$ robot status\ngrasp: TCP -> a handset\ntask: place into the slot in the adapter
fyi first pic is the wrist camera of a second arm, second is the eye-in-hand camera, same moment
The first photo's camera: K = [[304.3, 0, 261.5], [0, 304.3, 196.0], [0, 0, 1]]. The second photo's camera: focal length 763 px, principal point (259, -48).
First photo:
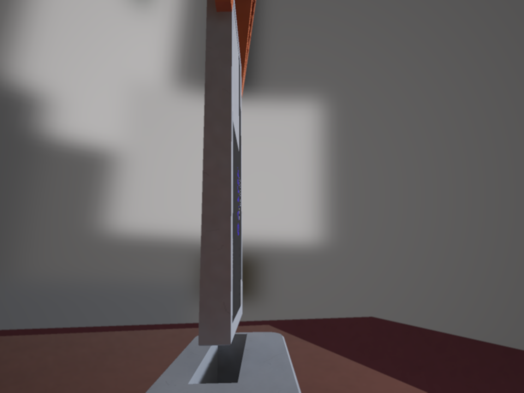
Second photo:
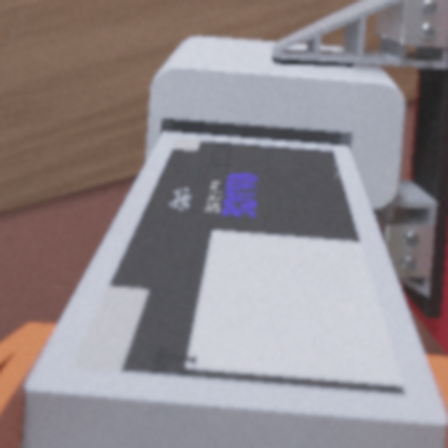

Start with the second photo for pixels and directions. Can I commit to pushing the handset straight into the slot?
Yes. It's lined up and straight, so guide it straight in.
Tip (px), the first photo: (225, 326)
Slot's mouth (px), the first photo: (225, 352)
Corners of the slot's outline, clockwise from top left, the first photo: (218, 334), (247, 333), (237, 382), (188, 383)
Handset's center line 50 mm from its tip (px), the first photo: (226, 193)
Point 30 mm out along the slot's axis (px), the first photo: (225, 266)
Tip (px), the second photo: (254, 154)
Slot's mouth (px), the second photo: (255, 146)
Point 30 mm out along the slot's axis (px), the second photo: (252, 178)
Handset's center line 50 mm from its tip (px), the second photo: (249, 218)
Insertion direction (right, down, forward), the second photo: [0.02, -0.02, 1.00]
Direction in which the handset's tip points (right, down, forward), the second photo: [0.02, -0.02, 1.00]
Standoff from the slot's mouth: 8.7 mm
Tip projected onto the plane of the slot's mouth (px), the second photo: (255, 146)
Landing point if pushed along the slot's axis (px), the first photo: (225, 352)
